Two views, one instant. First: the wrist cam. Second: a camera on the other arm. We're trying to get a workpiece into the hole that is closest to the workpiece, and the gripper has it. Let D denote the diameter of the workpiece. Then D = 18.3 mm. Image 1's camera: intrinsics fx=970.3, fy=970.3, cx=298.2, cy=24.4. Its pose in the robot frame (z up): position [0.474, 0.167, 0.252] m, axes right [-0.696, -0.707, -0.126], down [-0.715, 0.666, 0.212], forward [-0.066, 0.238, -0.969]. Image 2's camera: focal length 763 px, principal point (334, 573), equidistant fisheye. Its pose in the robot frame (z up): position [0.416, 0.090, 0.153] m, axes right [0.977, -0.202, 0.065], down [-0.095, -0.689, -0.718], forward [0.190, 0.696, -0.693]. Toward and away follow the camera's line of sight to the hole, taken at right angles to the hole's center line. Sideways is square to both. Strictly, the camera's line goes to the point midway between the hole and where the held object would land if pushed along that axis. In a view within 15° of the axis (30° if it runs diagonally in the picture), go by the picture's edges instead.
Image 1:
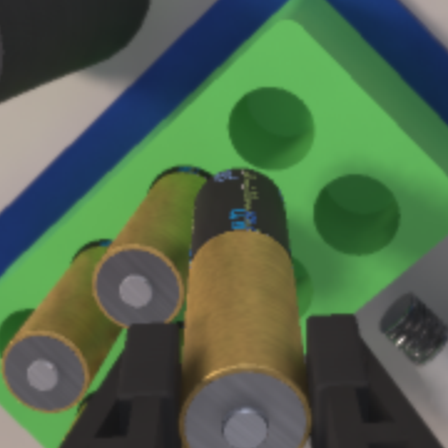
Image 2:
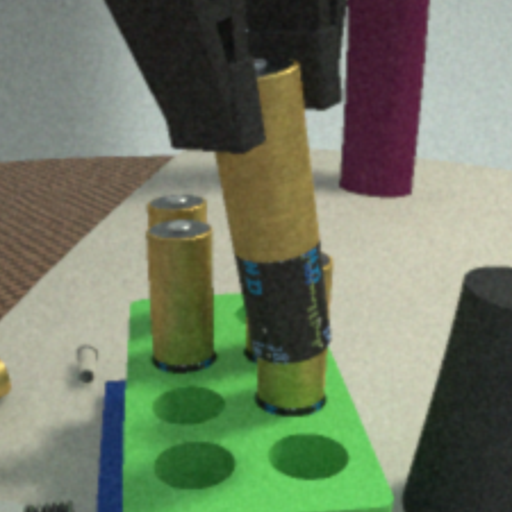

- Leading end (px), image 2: (291, 342)
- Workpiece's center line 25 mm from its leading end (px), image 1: (241, 273)
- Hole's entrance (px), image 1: (271, 129)
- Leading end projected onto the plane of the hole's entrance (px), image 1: (262, 160)
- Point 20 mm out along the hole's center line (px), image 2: (312, 385)
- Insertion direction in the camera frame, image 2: [-0.06, 0.72, 0.69]
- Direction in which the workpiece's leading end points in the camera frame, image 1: [-0.07, -0.27, 0.96]
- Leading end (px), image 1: (239, 209)
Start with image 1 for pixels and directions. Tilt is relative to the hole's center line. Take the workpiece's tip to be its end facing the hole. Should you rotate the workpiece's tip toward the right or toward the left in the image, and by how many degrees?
Toward the right, 11.7°
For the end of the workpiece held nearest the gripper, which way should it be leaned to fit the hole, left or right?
left
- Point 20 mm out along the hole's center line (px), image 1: (256, 159)
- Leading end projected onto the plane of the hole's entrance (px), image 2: (288, 441)
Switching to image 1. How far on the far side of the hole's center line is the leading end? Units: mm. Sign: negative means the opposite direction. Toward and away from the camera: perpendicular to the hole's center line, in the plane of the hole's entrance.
7.9
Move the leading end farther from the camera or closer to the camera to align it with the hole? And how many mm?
7.9 mm closer
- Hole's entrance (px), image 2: (308, 455)
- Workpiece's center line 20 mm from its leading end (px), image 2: (280, 267)
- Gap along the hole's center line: 27.9 mm
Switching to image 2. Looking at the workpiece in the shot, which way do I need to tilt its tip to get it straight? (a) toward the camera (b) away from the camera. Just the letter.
a
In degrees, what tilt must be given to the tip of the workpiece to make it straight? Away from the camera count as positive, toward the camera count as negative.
-7.7°
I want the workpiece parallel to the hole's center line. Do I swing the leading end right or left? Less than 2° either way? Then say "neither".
Left
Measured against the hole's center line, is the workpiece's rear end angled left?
Yes
